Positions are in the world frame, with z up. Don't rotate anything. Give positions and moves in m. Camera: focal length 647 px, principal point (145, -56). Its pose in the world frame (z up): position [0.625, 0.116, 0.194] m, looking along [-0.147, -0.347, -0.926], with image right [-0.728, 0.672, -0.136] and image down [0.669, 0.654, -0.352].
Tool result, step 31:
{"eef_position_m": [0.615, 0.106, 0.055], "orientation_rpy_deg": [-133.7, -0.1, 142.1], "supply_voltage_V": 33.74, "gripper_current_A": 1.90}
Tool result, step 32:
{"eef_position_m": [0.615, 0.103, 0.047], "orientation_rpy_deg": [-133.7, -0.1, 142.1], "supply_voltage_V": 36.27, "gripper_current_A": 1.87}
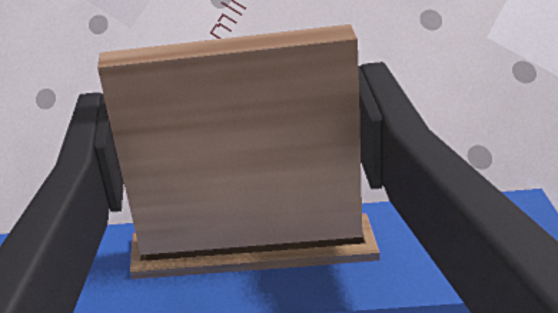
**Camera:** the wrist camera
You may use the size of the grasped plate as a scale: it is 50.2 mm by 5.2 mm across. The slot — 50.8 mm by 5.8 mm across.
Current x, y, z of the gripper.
[0.615, 0.103, 0.047]
